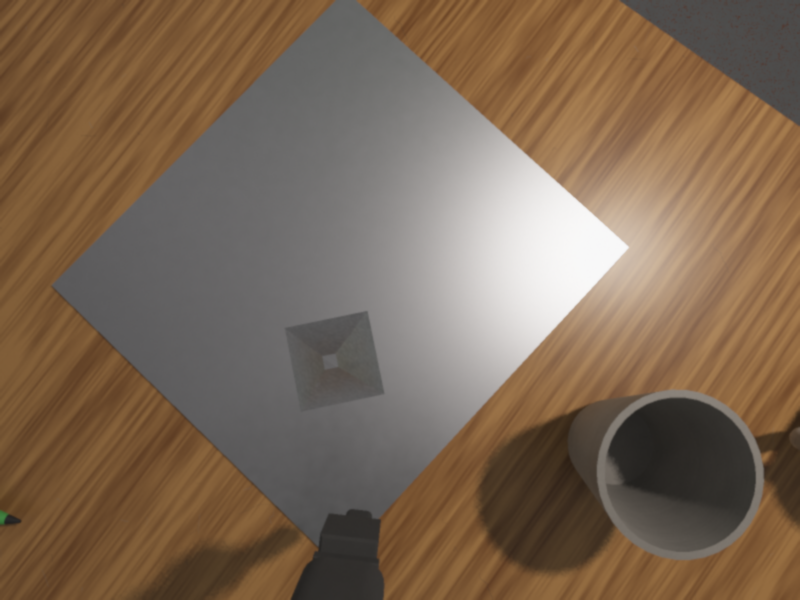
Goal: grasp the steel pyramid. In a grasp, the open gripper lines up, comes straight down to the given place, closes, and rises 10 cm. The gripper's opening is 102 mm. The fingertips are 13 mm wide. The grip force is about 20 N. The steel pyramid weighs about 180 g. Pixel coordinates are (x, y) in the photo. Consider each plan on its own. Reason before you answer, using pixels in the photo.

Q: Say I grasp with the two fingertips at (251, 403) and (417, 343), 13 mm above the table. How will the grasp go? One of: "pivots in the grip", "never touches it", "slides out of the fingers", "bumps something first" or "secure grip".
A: Way in: clear.
The fingers overlap it by 9 mm from their tips.
They meet a corner or a slope.
That's too steep for friction to hold.
Answer: slides out of the fingers

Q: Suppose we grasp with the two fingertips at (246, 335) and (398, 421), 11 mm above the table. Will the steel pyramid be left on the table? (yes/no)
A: Way in: clear.
The fingers overlap it by 11 mm from their tips.
They meet a corner or a slope.
That's too steep for friction to hold.
Answer: yes
